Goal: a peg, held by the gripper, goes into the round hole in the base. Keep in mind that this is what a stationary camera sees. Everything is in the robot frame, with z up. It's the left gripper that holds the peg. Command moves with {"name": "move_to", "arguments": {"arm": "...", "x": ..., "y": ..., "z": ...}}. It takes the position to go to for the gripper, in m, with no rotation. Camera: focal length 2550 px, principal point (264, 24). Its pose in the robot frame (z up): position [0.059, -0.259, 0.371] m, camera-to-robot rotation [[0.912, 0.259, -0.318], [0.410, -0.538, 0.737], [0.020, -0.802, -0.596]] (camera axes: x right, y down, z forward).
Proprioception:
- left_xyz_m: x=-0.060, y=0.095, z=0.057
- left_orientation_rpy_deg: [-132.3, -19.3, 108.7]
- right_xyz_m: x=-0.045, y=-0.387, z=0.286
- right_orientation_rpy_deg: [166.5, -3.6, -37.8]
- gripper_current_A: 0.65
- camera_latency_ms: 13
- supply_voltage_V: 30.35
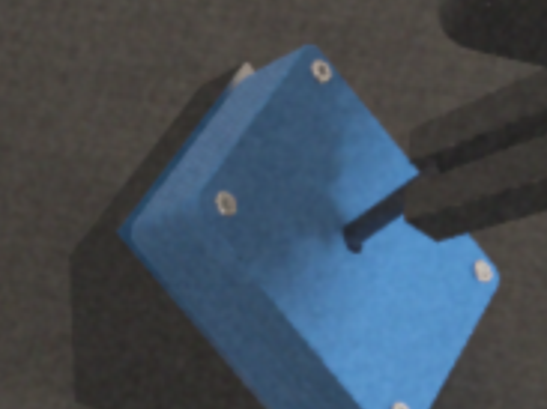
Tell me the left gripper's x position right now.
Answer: -0.060 m
